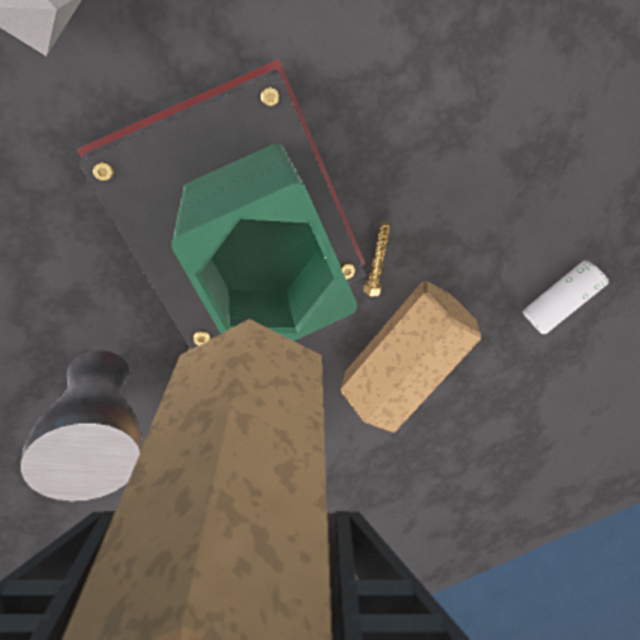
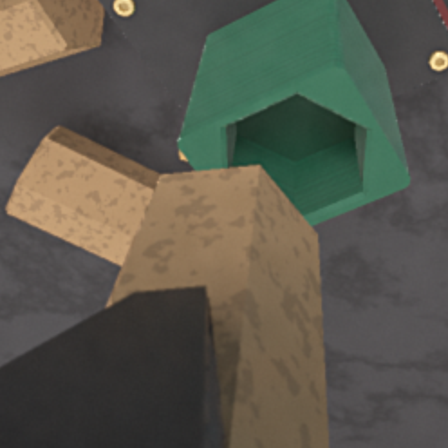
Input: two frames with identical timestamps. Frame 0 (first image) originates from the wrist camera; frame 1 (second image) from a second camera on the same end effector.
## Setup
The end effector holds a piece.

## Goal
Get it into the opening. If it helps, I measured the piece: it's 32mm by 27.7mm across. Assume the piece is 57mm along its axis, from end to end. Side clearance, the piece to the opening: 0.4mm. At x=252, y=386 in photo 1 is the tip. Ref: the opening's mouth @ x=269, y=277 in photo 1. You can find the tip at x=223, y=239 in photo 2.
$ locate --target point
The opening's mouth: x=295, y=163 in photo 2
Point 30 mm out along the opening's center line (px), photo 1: x=284, y=350
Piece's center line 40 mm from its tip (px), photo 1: x=219, y=587
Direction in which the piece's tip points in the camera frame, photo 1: [0.00, -0.28, 0.96]
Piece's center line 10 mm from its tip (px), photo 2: x=215, y=281
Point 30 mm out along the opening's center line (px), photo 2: x=294, y=286
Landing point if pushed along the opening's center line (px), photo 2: x=236, y=145
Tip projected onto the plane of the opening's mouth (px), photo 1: x=246, y=321
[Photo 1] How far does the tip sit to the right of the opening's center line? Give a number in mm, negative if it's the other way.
-7.0
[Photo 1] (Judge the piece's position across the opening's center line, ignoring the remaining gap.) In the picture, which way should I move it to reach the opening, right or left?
right
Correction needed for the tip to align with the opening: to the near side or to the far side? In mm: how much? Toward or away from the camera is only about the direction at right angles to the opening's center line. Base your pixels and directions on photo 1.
Near side, 10.9 mm
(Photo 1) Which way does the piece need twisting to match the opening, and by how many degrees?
Counterclockwise, 23°
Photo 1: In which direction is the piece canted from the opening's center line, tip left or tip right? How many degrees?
Right, 10 degrees
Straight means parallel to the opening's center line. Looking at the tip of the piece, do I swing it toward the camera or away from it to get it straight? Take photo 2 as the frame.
Toward
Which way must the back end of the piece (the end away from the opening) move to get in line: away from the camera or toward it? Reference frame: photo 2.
Away from the camera
